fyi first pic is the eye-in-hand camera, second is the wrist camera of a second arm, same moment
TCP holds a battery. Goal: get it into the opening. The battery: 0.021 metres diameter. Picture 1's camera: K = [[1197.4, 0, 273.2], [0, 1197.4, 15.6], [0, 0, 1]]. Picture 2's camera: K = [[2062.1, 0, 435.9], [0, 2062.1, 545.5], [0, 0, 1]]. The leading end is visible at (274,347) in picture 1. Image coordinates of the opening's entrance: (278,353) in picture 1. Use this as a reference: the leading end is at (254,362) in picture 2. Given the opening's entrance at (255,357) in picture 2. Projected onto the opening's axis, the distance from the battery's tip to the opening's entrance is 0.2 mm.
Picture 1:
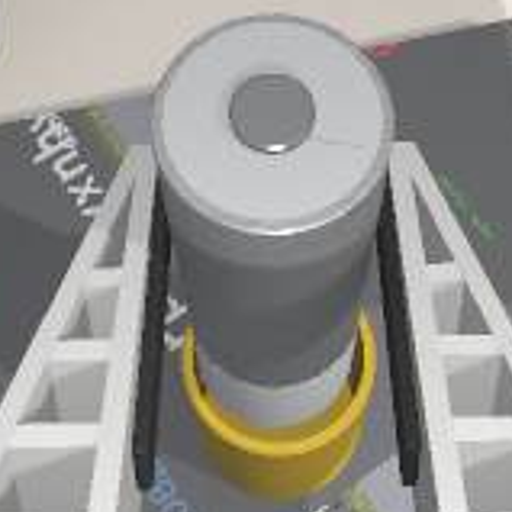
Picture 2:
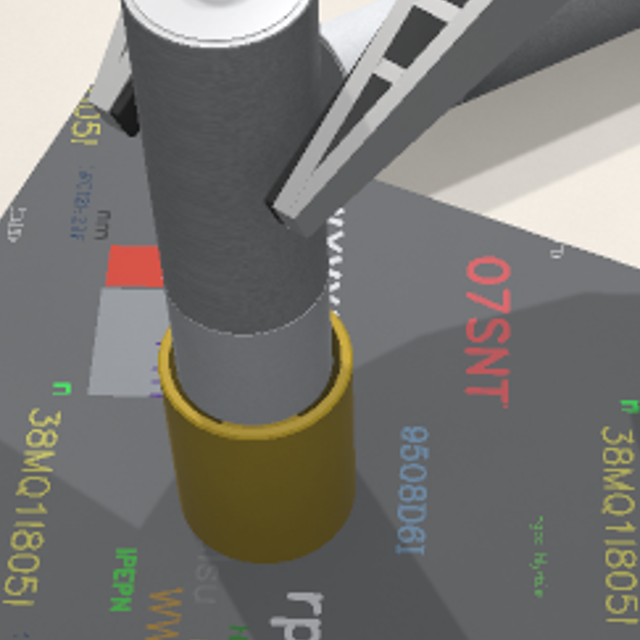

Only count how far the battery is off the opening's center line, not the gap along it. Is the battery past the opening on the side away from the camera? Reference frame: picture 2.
No
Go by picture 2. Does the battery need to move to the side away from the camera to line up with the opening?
Yes
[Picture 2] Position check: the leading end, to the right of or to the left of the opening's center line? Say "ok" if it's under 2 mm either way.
ok
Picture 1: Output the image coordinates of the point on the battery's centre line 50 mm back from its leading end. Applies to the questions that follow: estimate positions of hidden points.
(273,206)
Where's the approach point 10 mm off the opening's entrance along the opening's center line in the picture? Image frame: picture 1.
(278,332)
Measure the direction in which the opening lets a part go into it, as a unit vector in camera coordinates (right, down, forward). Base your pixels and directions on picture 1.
[0.00, 0.52, 0.85]
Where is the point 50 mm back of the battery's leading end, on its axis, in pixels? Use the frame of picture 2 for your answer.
(230,105)
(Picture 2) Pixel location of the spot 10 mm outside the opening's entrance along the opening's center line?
(251,312)
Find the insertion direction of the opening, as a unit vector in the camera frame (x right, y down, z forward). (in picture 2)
[-0.02, 0.51, 0.86]
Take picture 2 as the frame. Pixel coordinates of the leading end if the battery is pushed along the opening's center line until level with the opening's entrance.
(254,362)
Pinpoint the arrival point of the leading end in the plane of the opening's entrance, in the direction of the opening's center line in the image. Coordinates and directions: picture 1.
(274,348)
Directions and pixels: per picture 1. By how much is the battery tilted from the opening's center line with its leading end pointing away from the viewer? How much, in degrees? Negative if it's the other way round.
0
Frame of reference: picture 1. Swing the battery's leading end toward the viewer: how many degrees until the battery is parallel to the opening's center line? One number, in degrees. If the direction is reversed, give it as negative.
0
